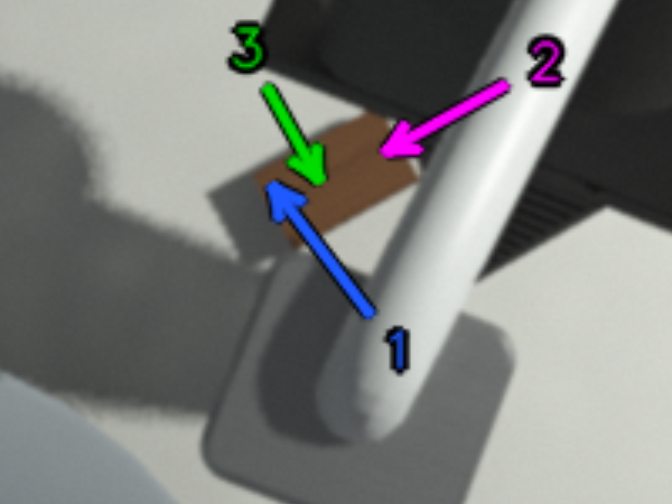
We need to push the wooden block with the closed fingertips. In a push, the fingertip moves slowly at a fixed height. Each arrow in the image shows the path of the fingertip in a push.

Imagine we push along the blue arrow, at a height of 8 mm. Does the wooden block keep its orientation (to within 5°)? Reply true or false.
false
